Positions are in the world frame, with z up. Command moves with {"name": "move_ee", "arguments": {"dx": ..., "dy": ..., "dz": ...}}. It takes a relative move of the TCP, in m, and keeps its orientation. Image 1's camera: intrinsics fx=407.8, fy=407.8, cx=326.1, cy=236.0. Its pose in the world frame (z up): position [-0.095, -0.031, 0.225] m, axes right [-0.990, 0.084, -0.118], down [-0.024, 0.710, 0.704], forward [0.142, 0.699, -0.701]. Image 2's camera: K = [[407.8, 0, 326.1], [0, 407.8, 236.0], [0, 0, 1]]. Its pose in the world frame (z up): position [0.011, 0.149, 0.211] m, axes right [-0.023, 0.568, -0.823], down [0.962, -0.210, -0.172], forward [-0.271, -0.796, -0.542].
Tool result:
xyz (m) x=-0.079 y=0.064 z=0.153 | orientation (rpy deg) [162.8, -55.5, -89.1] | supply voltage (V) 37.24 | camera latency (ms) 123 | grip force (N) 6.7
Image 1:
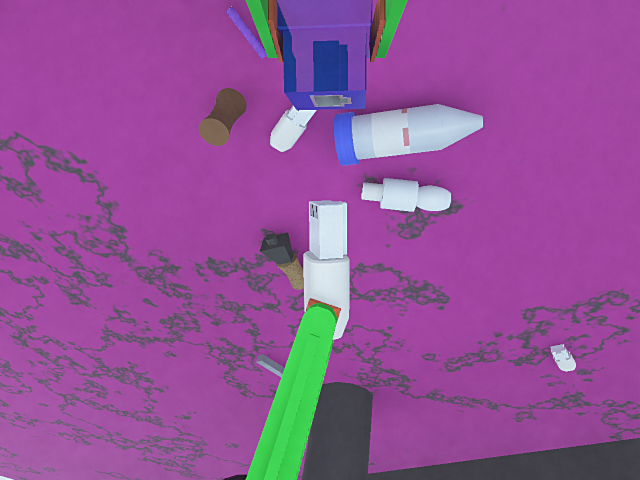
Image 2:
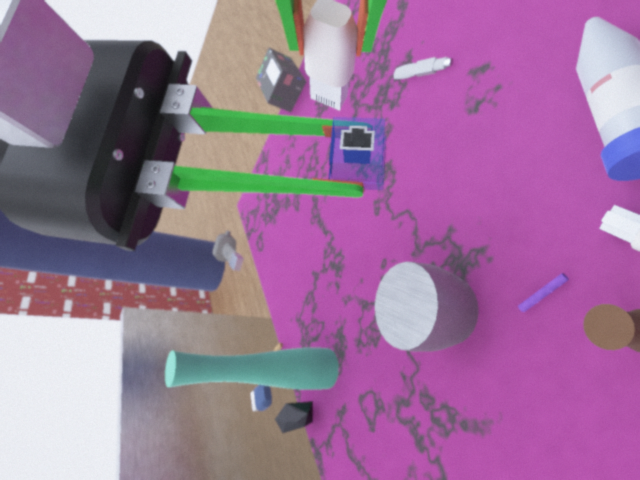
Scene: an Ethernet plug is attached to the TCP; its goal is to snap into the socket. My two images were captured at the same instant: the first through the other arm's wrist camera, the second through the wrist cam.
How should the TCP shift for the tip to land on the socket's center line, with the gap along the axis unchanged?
{"name": "move_ee", "arguments": {"dx": 0.000, "dy": 0.006, "dz": -0.008}}
